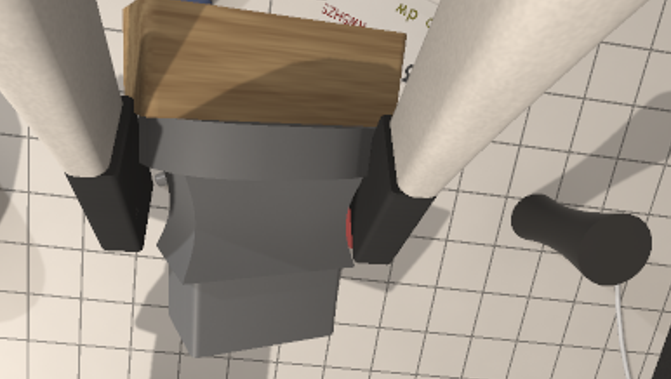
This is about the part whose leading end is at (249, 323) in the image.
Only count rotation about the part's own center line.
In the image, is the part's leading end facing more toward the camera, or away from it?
Away

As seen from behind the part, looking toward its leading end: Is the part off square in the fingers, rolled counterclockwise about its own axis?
Yes
